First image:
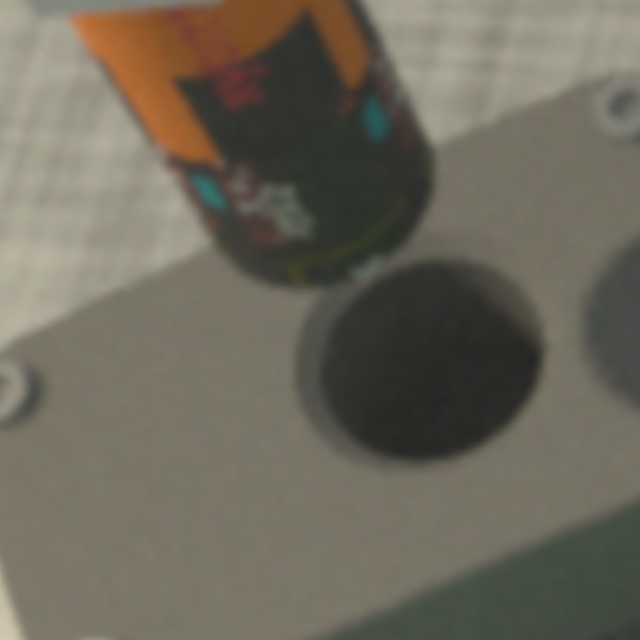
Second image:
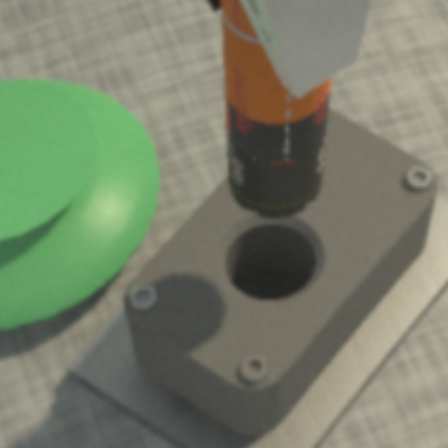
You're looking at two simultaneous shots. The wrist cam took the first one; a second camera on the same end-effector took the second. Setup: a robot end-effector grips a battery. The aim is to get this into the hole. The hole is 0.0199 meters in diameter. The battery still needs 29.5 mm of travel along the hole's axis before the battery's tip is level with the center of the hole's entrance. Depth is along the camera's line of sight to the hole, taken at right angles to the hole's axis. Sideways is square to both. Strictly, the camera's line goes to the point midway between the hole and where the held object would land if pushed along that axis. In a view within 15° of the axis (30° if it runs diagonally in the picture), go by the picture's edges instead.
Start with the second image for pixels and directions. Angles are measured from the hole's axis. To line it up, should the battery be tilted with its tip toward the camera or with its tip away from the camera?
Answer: Tilt it 2° with its tip toward the camera.
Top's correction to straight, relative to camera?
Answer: 2° away from the camera.
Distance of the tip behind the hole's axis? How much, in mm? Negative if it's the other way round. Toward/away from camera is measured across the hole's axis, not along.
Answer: -0.1
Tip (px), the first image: (321, 190)
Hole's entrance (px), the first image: (426, 350)
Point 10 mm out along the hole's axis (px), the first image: (396, 301)
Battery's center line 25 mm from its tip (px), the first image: (227, 23)
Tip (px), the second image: (275, 180)
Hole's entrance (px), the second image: (270, 257)
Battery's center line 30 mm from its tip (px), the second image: (277, 90)
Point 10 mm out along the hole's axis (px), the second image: (270, 232)
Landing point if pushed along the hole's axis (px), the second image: (274, 257)
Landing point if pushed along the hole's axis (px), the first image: (418, 344)
